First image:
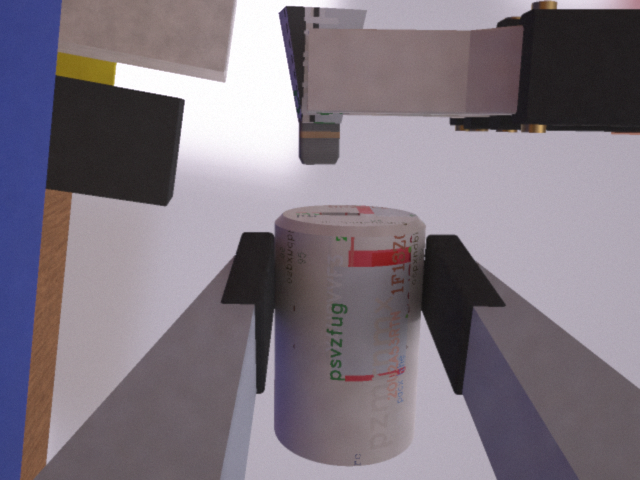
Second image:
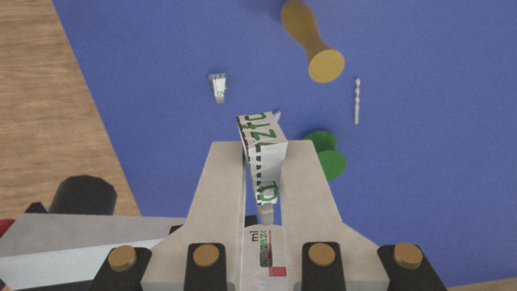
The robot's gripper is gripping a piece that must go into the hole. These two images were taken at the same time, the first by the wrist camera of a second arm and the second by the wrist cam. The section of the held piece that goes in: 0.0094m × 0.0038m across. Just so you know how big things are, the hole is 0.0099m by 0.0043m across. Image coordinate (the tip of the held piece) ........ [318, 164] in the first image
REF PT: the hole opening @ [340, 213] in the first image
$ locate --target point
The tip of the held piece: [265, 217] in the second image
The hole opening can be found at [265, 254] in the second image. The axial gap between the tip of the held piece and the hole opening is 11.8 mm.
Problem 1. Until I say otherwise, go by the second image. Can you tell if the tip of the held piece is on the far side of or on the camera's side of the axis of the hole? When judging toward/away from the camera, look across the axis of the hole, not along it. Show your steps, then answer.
The second image: tip at [265, 217], hole at [265, 254]
The first image: tip at [318, 164], hole at [340, 213]
Let g be the gap along the axis, d the offset away from the second image's camera, and s the offset to the right in the second image
s ≈ 0.1 mm
In the second image it looks 11.6 mm out along the axis: 0.63 g + 0.78 d = 11.6
In the first image it looks 11.6 mm out along the axis: 0.99 g - 0.01 d + 0.15 s = 11.6
Solving: g = 11.8 mm, d = 5.4 mm
=> Far side
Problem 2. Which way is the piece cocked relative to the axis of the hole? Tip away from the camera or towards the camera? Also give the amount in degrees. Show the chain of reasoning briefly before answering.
If it were straight, the piece would be seen about 45° from end-on
It's seen about 45° from end-on
Its tail end leans 45 - 45 = 0°
=> 0°
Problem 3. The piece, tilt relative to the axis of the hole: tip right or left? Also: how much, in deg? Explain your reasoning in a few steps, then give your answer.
Tip at [265, 217]
30 mm back along its center line: [260, 140]
If it were straight, that would be at [263, 140]
The difference has a component of 2.7 px left
At about 3.55 px/mm, that's 2.7 / 3.55 = 0.8 mm
Its tail end leans asin(0.8 / 30) = 2° that way, so its tip points right
=> Right, 2°
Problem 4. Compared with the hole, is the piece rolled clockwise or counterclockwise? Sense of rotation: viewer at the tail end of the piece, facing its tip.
Counterclockwise
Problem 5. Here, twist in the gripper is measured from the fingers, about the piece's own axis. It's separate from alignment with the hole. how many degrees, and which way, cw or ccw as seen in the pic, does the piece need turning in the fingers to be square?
12° cw
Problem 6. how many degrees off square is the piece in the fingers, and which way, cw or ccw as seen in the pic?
12° ccw
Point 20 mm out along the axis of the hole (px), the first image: [342, 129]
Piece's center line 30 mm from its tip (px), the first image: [321, 29]
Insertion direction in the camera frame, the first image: [-0.02, 0.98, 0.20]
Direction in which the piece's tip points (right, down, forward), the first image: [-0.02, 0.97, 0.22]
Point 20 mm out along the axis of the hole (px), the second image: [264, 210]
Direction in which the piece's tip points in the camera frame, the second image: [0.06, 0.85, 0.53]
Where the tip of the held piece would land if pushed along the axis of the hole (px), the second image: [265, 241]
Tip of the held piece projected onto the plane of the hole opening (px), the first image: [317, 213]
